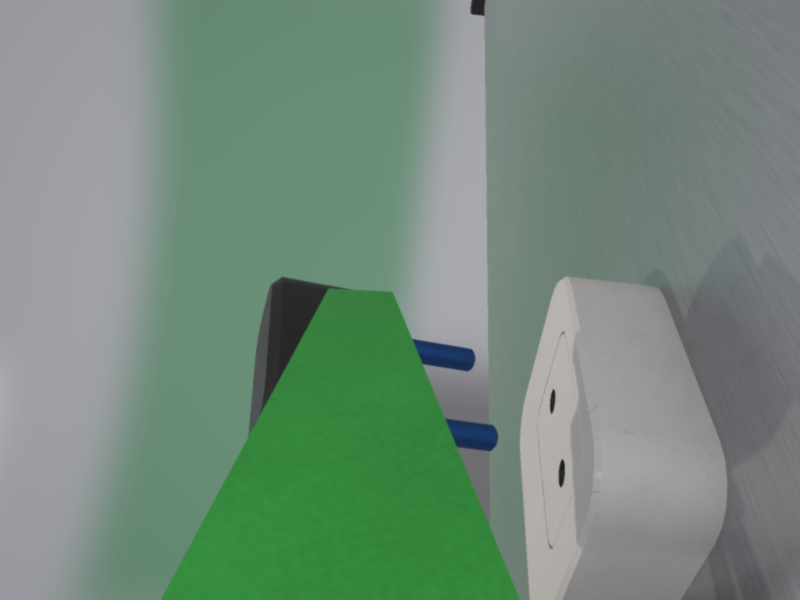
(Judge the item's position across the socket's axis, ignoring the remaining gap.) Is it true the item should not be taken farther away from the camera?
No

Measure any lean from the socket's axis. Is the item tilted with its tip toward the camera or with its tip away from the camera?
It's tilted 18° with its tip away from the camera.

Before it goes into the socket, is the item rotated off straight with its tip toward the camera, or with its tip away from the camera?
It's rotated with its tip away from the camera.

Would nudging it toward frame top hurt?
Yes

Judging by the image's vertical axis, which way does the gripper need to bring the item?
Down
